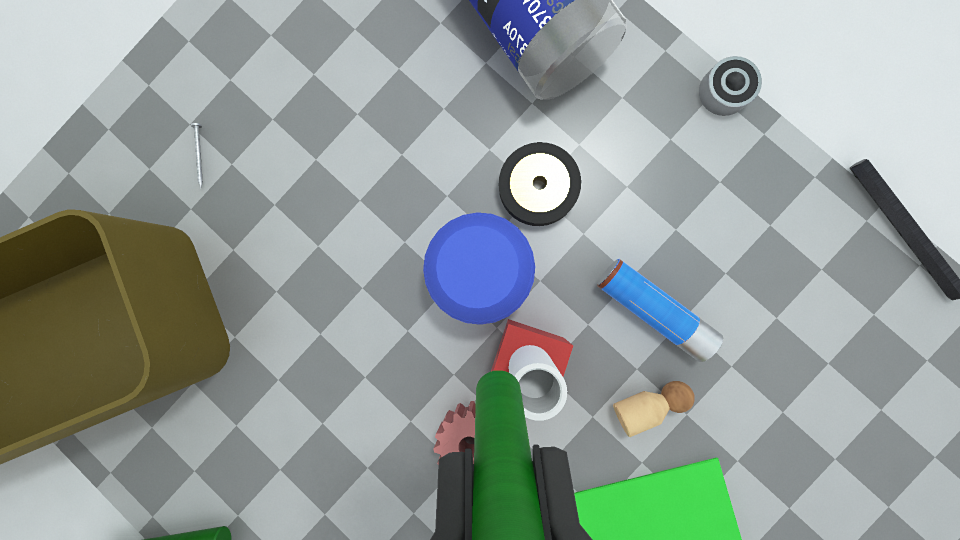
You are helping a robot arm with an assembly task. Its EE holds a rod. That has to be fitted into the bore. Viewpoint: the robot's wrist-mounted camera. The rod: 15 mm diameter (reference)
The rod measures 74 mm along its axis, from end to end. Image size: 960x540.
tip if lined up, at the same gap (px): (541, 399)
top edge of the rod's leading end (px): (498, 371)
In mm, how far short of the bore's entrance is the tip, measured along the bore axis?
Unclear from nearly end-on: roughly 7 to 25 mm. A side view would help.
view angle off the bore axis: 14°
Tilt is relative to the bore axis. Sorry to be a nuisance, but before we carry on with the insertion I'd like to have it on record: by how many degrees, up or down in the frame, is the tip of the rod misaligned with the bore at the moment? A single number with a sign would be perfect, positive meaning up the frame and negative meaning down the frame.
+17°
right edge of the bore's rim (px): (560, 392)
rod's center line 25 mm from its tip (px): (501, 434)
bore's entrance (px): (538, 391)
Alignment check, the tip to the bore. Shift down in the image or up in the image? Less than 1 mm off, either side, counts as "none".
down
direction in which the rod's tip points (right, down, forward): [0.01, -0.26, 0.97]
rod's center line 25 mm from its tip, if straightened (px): (497, 409)
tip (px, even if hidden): (498, 389)
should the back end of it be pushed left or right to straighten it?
left
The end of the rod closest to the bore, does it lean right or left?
It leans left.
